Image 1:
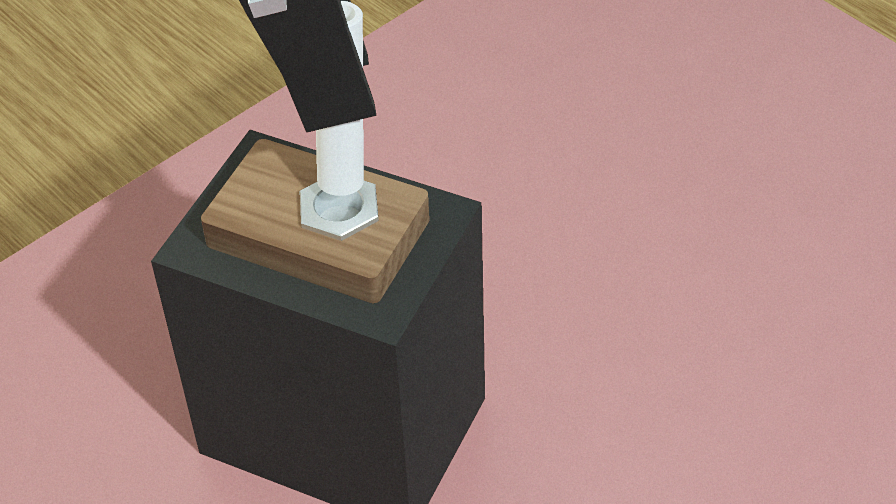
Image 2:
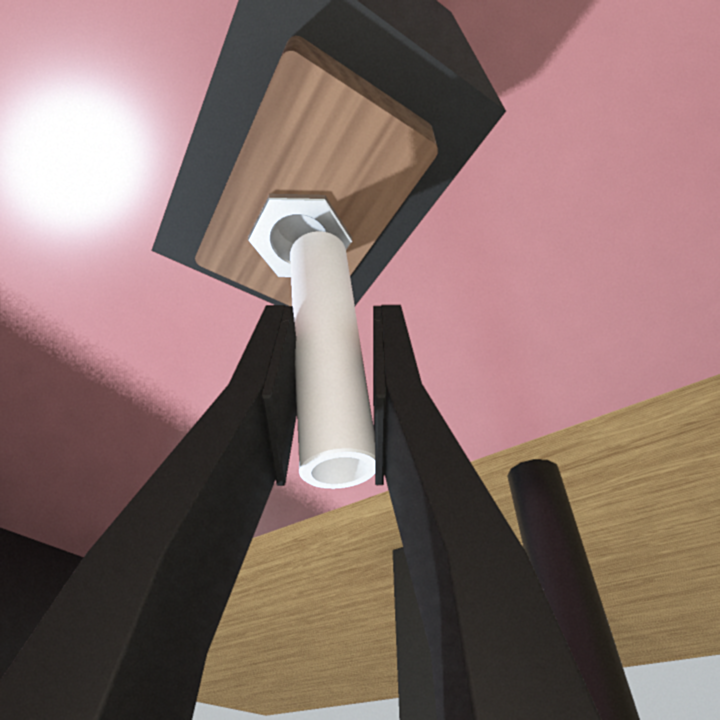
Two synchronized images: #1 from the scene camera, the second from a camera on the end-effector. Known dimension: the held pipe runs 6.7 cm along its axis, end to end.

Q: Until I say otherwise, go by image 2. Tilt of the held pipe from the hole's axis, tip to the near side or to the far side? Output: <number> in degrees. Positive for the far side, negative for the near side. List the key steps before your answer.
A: Tip at (318, 254)
50 mm back along its center line: (332, 399)
If it were straight, that would be at (303, 390)
The difference has a component of 7.2 px to the far side
At about 3.02 px/mm, that's 7.2 / 3.02 = 2.4 mm
Its back end leans asin(2.4 / 50) = 3° that way, so its tip points to the near side
Final answer: -3

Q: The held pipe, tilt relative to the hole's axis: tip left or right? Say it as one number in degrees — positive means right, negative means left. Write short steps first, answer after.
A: Tip at (318, 254)
50 mm back along its center line: (332, 399)
If it were straight, that would be at (303, 390)
The difference has a component of 31.2 px right
At about 4.7 px/mm, that's 31.2 / 4.7 = 6.6 mm
Its back end leans asin(6.6 / 50) = 8° that way, so its tip points left
Final answer: -8
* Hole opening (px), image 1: (338, 202)
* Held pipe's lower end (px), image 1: (340, 180)
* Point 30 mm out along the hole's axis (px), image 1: (331, 139)
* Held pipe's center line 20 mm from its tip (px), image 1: (339, 133)
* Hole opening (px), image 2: (299, 241)
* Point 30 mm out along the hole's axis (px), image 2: (288, 309)
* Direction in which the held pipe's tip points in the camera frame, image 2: [-0.12, -0.76, 0.64]
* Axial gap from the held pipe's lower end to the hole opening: 4.7 mm
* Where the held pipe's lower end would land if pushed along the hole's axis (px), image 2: (319, 245)
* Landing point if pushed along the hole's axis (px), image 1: (341, 190)
